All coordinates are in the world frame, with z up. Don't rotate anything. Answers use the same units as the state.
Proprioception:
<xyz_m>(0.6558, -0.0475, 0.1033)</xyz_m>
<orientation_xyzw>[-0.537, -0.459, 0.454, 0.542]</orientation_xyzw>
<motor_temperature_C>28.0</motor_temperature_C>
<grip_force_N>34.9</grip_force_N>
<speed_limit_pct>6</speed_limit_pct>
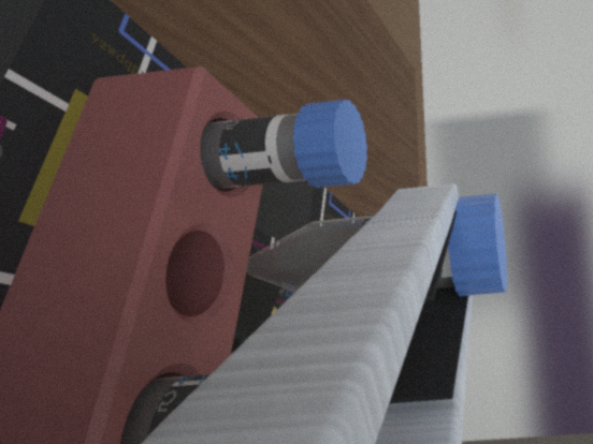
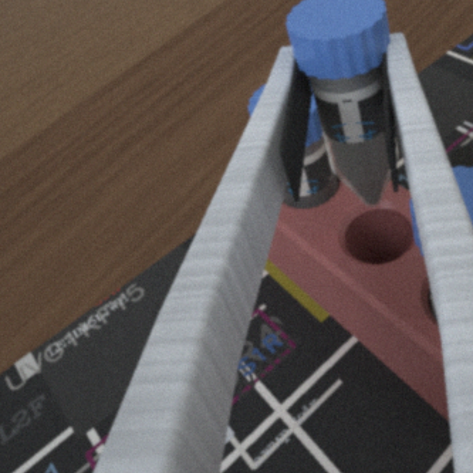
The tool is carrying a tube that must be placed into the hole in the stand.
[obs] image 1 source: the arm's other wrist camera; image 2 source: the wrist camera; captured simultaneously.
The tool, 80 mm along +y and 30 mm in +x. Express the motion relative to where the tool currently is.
(0.0300, 0.0800, 0.0000)
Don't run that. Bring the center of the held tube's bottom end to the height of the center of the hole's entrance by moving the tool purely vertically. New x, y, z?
(0.6558, -0.0475, 0.0894)
